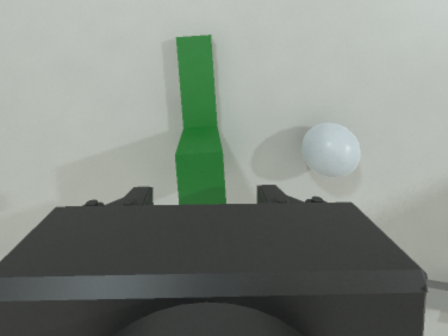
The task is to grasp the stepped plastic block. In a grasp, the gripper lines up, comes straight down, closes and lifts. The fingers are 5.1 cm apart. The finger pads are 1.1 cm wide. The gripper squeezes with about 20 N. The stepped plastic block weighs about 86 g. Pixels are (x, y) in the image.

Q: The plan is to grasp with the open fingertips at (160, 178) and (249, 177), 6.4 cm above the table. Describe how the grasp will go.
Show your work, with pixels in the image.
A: Way in: clear.
The fingers overlap it by 0.5 cm from their tips.
Width at the pads: 2.6 cm
Once gripped, the pads press on it head-on.
Weight: about 86 g
Center of mass: (201, 150), 0.5 cm horizontally from the middle of where it's gripped
The pads can hold that.
Answer: It's held firmly, and lifts cleanly.
